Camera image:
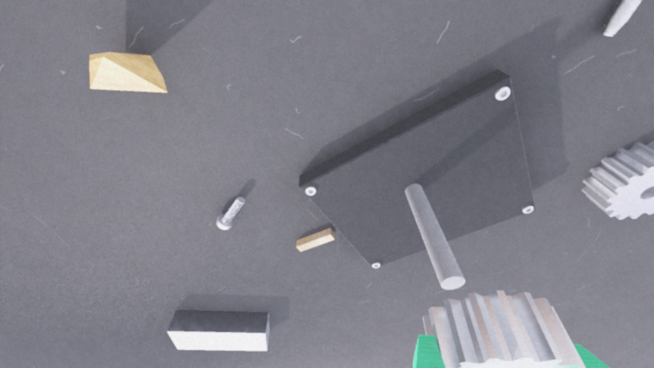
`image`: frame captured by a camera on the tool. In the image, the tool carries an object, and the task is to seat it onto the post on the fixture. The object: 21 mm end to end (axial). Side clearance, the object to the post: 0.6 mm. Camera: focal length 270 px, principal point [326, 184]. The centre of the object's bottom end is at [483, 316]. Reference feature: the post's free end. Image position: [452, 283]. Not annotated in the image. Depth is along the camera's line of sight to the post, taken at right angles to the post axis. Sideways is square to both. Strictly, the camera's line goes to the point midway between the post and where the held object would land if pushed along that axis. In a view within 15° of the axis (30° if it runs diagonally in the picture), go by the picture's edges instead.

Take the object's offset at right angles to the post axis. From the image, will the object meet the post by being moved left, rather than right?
Yes
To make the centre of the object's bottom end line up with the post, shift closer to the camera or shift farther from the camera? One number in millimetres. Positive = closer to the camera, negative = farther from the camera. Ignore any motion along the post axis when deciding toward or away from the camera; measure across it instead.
+6.5
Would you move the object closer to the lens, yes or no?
Yes
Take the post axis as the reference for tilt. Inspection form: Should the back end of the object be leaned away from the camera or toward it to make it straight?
The back end should be leaned 2° toward the camera.
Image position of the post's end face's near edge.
[450, 277]
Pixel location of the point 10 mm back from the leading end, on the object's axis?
[492, 343]
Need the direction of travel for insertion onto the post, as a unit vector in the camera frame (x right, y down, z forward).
[-0.02, -0.62, 0.78]
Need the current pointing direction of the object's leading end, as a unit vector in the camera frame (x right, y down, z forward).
[0.06, -0.69, 0.72]
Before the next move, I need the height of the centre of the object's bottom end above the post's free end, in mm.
13.8
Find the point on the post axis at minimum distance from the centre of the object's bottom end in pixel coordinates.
[465, 314]
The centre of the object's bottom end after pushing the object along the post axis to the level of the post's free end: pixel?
[469, 286]
